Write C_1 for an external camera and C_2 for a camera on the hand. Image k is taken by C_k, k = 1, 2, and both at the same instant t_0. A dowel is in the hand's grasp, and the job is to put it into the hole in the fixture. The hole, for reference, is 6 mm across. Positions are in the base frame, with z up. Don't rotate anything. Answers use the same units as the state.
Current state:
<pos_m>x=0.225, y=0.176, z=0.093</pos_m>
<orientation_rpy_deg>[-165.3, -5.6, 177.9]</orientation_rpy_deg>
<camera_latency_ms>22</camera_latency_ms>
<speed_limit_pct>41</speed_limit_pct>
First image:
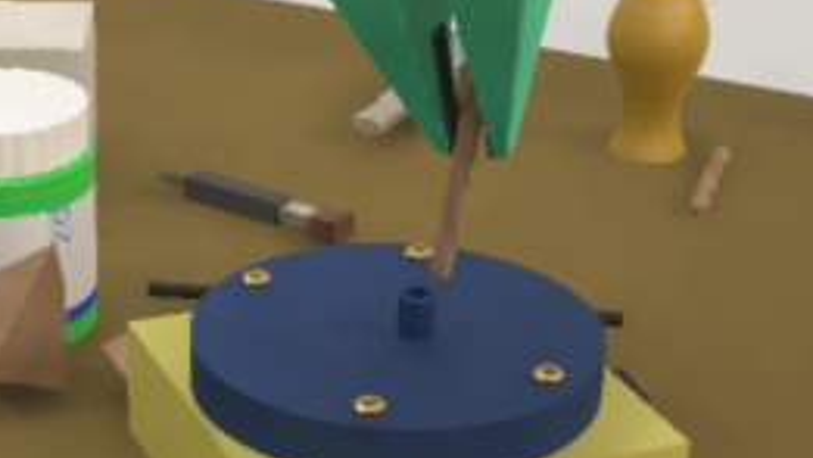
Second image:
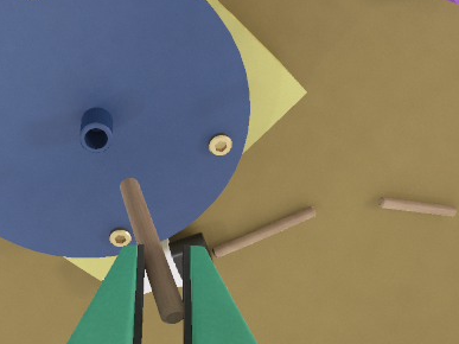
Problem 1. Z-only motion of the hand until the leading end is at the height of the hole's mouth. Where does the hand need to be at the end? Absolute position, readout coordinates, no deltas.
x=0.225, y=0.176, z=0.084
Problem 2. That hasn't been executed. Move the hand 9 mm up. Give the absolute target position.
x=0.225, y=0.176, z=0.102
